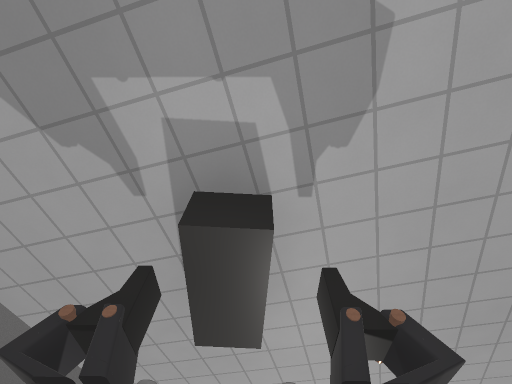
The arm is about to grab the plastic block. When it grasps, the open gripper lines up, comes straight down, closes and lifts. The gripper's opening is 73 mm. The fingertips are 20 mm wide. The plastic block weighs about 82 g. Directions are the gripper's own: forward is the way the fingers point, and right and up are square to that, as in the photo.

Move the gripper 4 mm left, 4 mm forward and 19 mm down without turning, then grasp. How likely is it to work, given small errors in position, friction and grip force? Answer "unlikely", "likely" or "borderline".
borderline

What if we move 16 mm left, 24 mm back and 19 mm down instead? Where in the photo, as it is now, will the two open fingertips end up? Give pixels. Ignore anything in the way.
(105, 359) and (284, 363)

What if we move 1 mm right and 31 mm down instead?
(171, 321) and (313, 323)

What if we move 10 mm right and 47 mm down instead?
(193, 339) and (326, 341)

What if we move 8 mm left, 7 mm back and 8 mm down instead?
(137, 305) and (300, 307)
